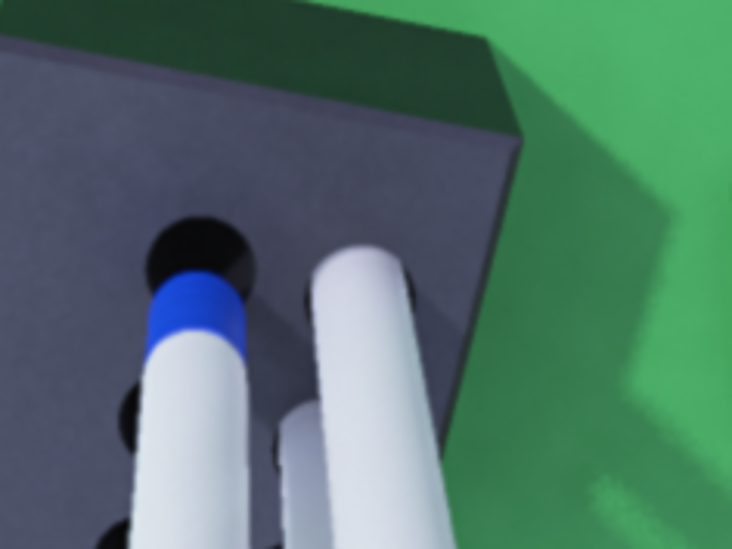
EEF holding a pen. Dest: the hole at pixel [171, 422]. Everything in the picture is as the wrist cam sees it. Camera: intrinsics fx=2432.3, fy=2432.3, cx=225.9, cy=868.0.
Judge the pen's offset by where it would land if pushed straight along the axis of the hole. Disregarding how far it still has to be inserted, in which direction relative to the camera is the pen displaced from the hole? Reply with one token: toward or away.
toward
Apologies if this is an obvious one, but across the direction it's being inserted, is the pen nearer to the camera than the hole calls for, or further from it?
nearer
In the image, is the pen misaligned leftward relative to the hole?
No
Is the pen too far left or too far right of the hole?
right
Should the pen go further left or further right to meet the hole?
left
